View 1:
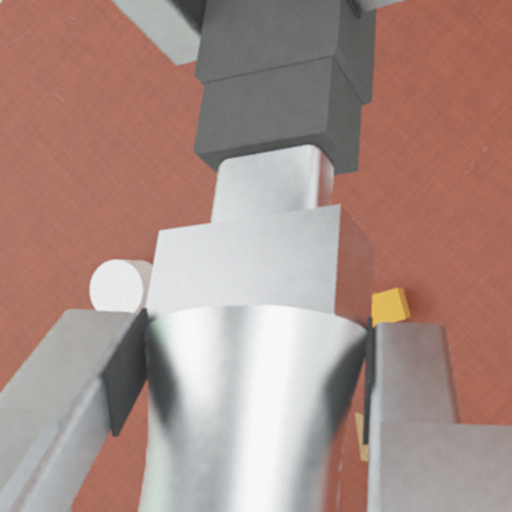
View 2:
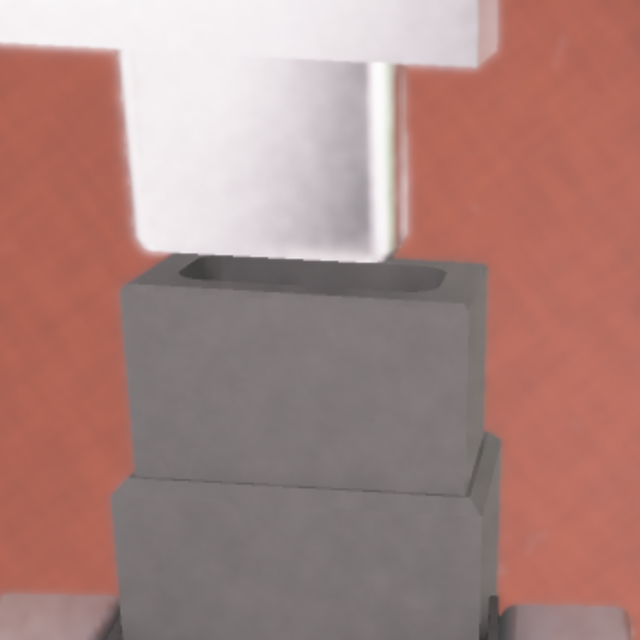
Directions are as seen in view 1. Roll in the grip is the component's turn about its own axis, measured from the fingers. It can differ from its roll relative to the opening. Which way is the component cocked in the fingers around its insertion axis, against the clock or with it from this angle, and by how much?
Against the clock, 22°
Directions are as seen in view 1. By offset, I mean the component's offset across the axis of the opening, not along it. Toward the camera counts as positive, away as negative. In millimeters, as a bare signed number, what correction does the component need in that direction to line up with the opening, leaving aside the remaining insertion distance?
-4
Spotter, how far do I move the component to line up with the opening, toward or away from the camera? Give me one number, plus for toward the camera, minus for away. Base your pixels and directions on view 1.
-4 mm
